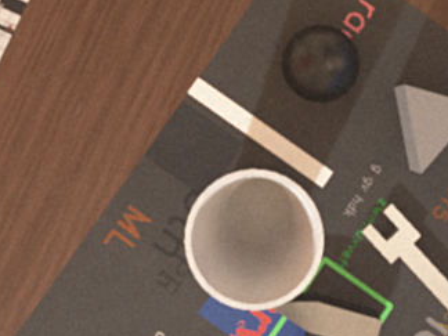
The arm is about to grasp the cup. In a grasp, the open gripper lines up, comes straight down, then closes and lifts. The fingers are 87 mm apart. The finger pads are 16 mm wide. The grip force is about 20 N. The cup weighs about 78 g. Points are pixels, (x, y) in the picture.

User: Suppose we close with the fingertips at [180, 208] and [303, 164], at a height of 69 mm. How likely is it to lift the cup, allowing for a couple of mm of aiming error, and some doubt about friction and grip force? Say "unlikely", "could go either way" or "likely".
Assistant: could go either way
